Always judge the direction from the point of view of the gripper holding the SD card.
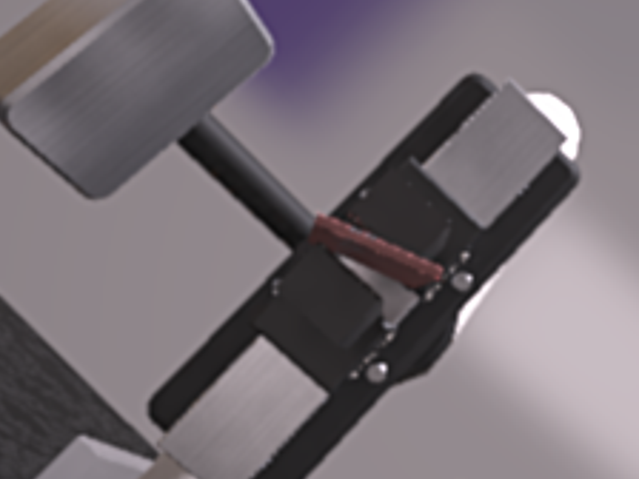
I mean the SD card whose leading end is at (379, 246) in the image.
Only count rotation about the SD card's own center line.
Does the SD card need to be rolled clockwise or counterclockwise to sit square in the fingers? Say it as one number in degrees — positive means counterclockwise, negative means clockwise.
19
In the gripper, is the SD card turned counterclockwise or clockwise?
Clockwise
